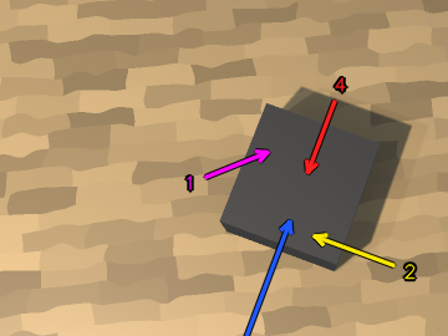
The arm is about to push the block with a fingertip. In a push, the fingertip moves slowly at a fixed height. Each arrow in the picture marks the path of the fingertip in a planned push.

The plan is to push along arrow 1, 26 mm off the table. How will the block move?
It slides, and turns clockwise by about 20° (seen from above).
